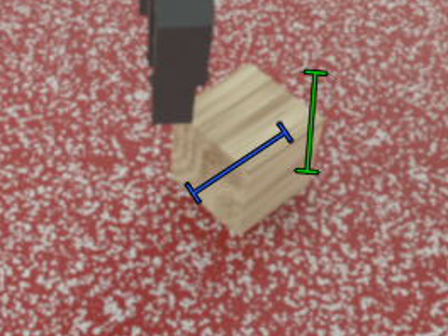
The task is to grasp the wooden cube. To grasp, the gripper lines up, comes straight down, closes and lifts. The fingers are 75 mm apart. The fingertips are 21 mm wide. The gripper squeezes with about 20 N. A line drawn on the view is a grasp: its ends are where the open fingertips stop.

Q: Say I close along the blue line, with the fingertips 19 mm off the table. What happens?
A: It's held firmly, and lifts cleanly.
